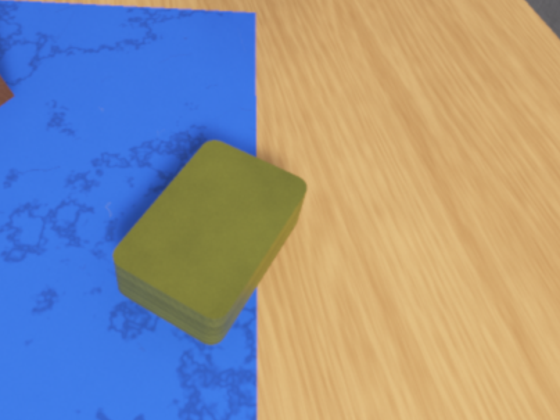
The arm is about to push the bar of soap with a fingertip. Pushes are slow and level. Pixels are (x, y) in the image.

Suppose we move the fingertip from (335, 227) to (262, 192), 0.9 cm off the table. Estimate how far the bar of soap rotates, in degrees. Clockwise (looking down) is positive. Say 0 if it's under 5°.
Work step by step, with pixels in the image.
In the image, it goes mostly left.
The center of mass is at (212, 234). Projected to the push's height, it's at (212, 239).
The push's line passes above the center of mass.
Pushing left, above the center of mass, turns it counterclockwise.
Answer: -24
